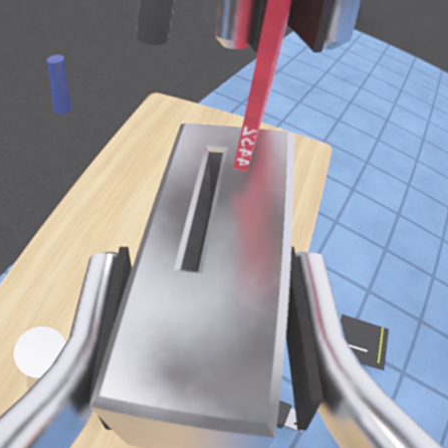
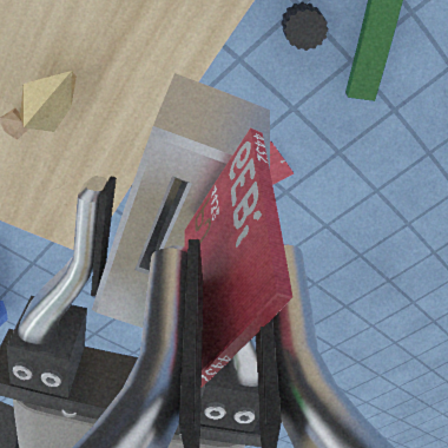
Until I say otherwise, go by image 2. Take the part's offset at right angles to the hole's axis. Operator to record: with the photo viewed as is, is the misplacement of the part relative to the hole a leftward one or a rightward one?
Rightward
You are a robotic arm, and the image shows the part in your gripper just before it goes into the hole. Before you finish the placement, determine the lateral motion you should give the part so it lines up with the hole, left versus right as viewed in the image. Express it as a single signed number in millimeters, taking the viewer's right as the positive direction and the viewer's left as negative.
-8.6 mm
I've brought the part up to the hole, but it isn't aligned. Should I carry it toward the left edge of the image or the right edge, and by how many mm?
The left edge, 8.6 mm
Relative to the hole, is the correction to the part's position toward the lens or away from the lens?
Away from the lens
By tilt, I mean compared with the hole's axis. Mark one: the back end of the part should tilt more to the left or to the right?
left
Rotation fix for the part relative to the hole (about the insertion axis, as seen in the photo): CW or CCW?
CCW
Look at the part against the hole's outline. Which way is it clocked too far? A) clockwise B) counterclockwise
A
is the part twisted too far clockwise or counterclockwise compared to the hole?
clockwise
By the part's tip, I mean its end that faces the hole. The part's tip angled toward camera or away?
toward
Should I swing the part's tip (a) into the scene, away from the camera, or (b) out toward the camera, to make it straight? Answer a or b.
a
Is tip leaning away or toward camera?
toward
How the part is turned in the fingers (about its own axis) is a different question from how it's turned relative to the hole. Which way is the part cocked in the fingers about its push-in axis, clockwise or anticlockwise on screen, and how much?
clockwise, 29°
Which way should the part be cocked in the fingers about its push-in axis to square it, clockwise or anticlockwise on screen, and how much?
anticlockwise, 29°
